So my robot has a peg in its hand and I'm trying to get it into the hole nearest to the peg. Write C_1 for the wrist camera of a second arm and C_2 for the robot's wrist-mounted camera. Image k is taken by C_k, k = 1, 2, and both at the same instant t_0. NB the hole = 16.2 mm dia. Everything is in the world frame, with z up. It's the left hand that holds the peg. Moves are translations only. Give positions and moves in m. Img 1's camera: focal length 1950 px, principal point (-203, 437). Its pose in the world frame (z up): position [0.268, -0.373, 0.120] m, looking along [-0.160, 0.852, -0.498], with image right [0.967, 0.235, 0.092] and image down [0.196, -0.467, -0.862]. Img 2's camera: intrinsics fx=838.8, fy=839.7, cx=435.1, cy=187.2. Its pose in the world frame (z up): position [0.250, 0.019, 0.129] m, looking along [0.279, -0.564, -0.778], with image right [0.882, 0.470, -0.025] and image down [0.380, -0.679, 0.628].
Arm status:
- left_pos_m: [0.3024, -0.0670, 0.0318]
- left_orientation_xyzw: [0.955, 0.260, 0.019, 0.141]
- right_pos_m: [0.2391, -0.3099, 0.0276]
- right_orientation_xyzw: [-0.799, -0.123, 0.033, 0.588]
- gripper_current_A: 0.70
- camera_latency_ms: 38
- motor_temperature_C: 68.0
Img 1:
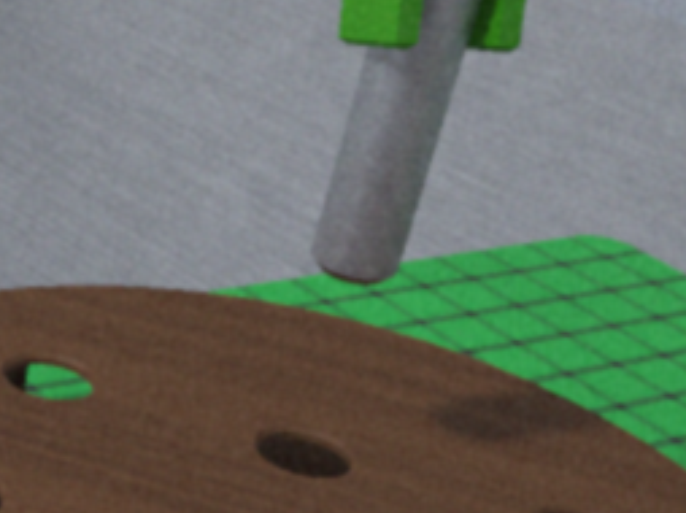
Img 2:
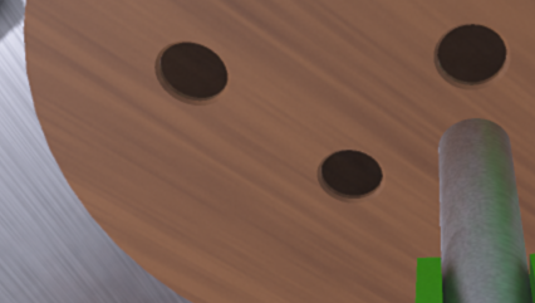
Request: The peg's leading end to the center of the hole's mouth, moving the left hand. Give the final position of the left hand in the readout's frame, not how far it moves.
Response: [0.3025, -0.0674, -0.0024]
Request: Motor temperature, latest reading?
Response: 68.0 C
